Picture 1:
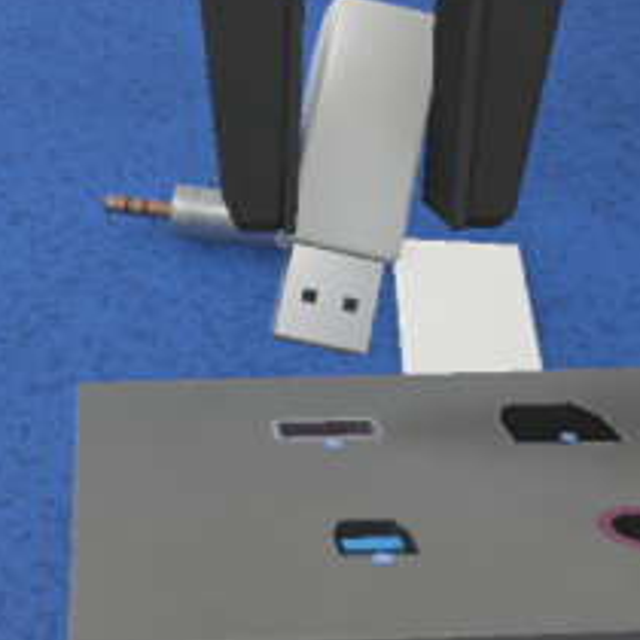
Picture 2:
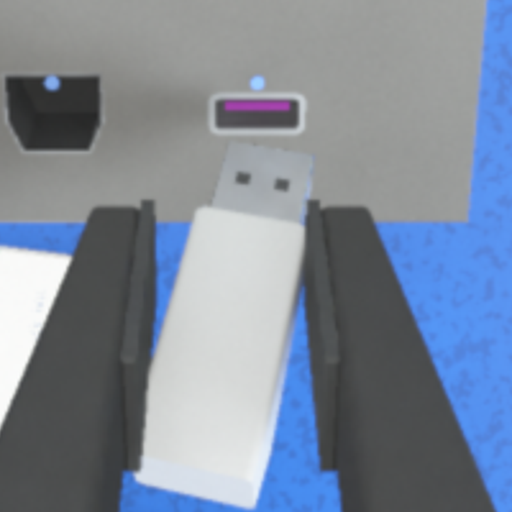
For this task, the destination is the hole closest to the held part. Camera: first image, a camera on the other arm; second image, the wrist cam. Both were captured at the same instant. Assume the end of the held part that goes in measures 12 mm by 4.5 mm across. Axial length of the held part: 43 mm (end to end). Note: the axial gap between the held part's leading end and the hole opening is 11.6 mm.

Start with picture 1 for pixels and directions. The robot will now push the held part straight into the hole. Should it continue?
Not yet. Swing the held part's back end 9° left and 26° towards the camera, pivoting on its tip. Shift the held part 1.7 mm right. Then push it straight in.
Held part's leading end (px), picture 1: [317, 346]
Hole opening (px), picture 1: [326, 429]
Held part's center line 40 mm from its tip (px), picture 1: [378, 39]
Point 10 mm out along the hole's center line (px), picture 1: [330, 357]
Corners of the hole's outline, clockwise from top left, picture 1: [276, 423], [370, 420], [378, 435], [281, 438]
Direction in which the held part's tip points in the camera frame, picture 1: [-0.20, 0.98, -0.03]
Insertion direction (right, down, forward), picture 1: [0.01, 0.92, 0.38]
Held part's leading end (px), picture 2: [271, 156]
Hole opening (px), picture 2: [257, 113]
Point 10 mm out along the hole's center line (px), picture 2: [258, 149]
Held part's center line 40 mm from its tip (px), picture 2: [199, 451]
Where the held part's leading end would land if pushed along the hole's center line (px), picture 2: [268, 114]
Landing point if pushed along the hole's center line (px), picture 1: [313, 429]
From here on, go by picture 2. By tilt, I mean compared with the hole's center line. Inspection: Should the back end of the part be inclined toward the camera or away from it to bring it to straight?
The back end should be inclined 23° toward the camera.
